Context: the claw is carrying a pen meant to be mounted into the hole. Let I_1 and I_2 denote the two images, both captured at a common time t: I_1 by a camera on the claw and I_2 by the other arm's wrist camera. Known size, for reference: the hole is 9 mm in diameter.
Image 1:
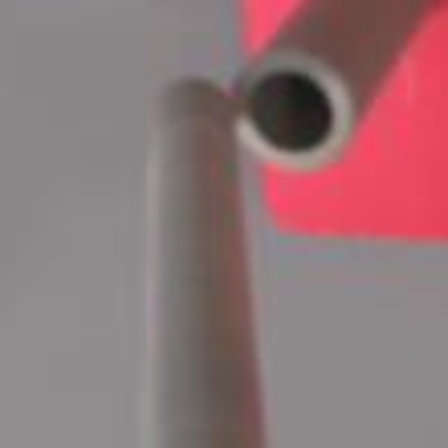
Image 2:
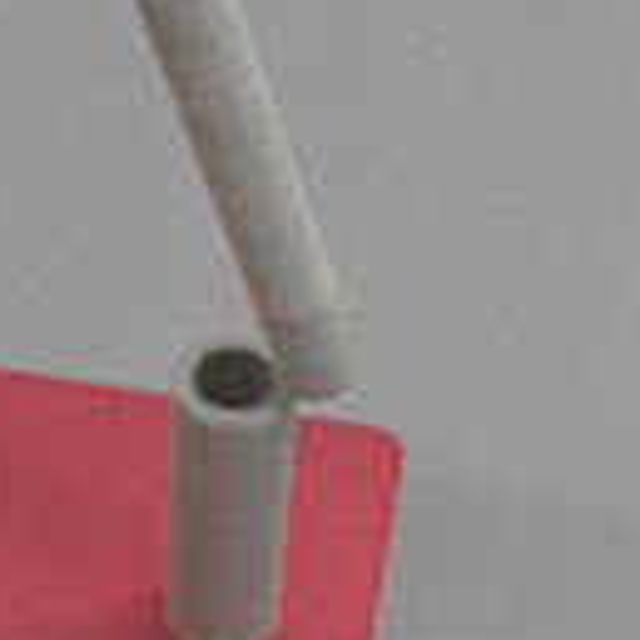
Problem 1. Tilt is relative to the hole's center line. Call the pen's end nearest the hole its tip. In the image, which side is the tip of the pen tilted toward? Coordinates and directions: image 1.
Left

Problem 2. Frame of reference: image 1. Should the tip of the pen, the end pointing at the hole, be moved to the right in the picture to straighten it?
Yes

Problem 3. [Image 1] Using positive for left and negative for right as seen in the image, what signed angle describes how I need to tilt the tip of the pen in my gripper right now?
-20°

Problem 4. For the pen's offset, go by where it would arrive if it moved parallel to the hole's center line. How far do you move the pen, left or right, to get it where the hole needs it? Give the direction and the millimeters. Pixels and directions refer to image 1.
9 mm right
